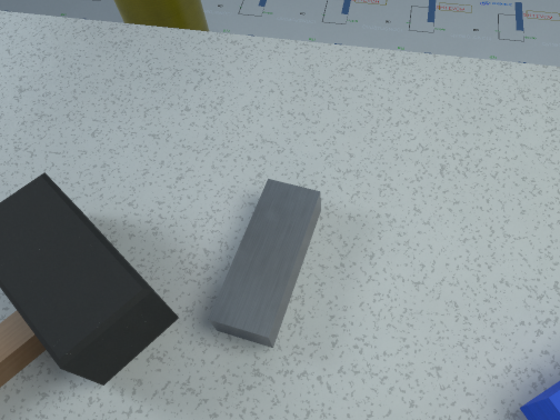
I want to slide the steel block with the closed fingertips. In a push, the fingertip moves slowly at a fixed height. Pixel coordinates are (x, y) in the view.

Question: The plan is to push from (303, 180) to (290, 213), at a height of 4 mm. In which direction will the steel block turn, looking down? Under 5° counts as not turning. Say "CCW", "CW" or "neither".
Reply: neither
